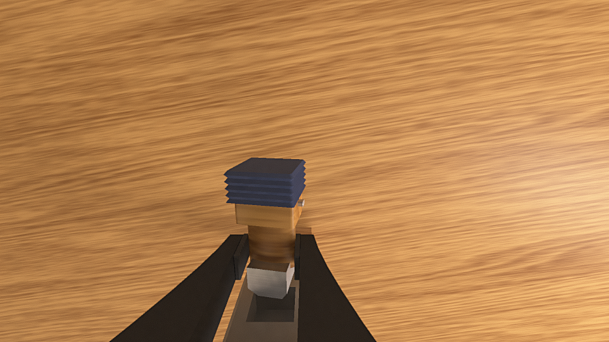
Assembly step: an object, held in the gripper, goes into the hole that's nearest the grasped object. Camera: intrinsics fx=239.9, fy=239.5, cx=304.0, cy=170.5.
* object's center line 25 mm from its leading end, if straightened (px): [271, 243]
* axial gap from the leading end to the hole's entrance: 3.1 mm
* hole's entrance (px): [272, 302]
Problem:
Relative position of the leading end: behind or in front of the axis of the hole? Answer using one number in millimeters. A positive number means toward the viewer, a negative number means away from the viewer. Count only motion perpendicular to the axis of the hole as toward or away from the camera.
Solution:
-5.8
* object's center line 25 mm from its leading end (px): [271, 243]
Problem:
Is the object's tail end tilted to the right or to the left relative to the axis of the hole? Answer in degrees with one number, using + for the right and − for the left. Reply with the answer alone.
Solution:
0
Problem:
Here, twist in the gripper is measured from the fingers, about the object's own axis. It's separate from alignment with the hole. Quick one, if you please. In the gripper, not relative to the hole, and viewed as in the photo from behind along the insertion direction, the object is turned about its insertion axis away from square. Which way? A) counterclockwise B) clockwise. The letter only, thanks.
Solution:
B
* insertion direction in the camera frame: [0.00, 0.96, 0.26]
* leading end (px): [273, 288]
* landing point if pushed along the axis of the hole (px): [273, 293]
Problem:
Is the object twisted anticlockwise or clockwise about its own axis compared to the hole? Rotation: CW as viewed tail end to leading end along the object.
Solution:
clockwise
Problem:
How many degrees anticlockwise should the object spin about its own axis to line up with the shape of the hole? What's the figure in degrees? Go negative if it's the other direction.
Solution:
10
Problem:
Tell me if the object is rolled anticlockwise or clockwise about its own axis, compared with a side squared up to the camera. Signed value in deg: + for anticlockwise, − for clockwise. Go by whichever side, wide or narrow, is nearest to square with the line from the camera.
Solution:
-19
